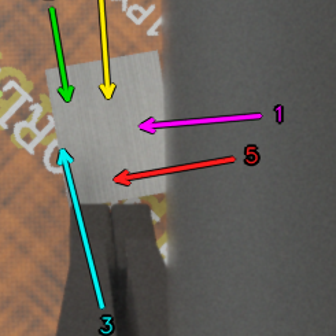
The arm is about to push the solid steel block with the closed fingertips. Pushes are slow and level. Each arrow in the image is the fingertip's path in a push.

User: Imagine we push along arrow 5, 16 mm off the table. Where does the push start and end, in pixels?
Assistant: From (232, 159) to (116, 179)

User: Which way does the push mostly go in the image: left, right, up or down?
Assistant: left

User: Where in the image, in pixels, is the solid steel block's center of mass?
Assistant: (111, 128)

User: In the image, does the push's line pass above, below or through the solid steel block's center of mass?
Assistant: Below it

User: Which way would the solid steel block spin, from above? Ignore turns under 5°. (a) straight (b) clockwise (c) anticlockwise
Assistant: b
